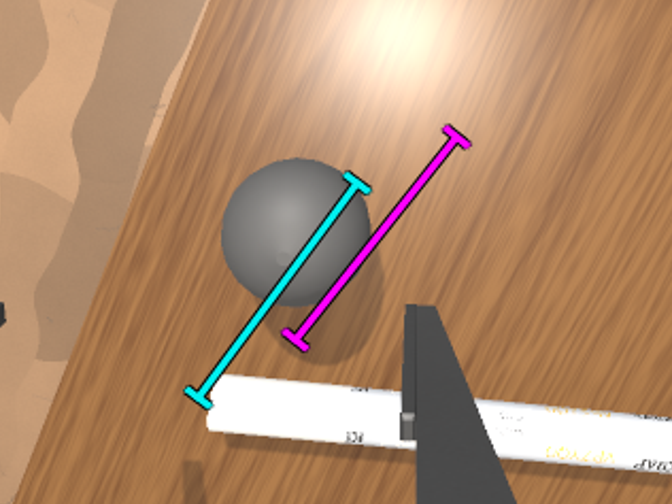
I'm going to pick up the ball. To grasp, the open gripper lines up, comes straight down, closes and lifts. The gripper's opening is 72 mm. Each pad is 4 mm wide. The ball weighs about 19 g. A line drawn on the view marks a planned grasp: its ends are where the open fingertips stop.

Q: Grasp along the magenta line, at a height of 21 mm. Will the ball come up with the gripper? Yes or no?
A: No
